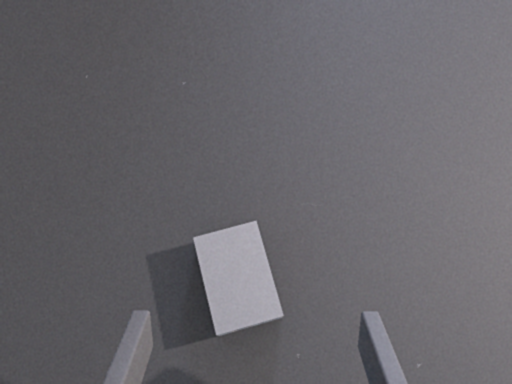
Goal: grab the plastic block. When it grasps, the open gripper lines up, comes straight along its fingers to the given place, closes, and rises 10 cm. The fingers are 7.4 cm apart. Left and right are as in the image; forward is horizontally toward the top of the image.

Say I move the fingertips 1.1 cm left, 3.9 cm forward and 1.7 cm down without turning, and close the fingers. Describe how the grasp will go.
The fingers miss it, and close on air.
